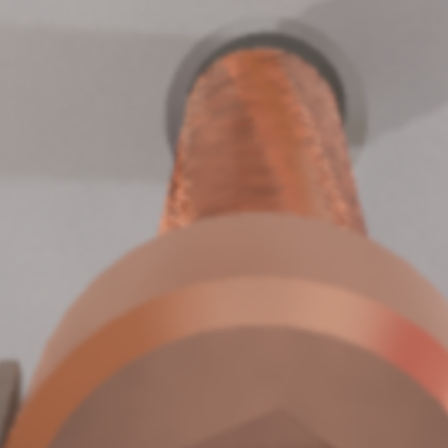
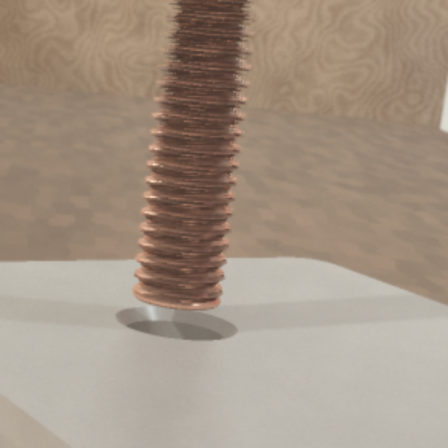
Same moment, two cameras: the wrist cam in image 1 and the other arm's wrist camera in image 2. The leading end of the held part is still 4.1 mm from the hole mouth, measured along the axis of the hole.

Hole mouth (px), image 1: (266, 117)
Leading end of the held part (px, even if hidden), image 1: (262, 122)
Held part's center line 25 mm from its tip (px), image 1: (261, 181)
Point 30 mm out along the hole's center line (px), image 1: (267, 188)
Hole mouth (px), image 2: (176, 322)
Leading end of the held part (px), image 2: (176, 299)
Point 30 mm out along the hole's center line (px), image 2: (197, 151)
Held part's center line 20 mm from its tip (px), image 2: (189, 185)
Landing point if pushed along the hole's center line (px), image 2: (173, 322)
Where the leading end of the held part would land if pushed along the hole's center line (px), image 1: (262, 114)
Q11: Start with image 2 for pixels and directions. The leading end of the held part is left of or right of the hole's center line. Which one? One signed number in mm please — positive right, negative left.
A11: -0.5
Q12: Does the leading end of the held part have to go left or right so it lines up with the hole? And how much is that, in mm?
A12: 0.5 mm right
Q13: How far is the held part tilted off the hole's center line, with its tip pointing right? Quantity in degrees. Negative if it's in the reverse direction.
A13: 0.0
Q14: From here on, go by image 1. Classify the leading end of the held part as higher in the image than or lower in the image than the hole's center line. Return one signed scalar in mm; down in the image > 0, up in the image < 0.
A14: -0.3
